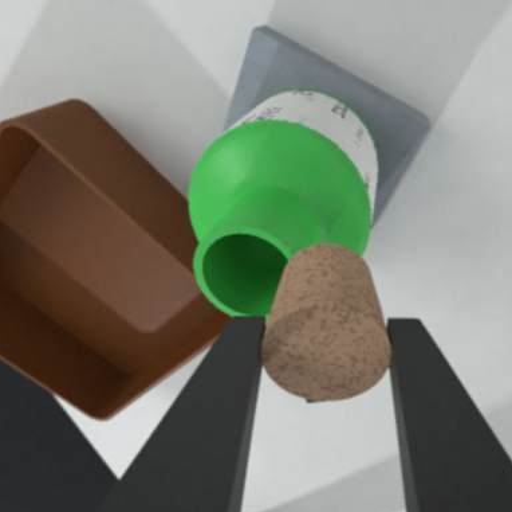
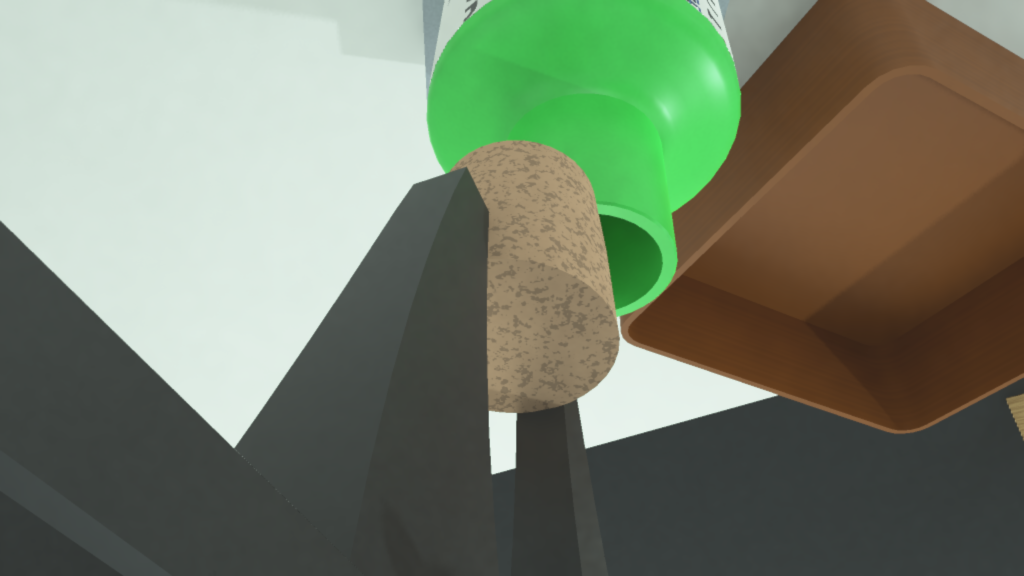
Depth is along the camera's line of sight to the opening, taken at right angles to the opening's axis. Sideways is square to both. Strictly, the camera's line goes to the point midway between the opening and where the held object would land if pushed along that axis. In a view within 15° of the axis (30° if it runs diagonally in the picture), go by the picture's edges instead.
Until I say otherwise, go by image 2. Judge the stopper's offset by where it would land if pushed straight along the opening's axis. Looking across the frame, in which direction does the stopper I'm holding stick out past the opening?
To the left.
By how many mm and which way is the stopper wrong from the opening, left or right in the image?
11.4 mm left
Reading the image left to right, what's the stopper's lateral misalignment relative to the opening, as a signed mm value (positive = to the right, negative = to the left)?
-11.4 mm
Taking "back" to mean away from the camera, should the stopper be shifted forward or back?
back
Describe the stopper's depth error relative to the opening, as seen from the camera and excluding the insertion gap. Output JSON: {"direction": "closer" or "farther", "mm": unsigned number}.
{"direction": "closer", "mm": 21.1}
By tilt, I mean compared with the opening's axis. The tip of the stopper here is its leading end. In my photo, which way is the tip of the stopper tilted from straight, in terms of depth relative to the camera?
Away from the camera
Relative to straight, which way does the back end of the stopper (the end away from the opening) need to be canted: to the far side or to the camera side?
Far side
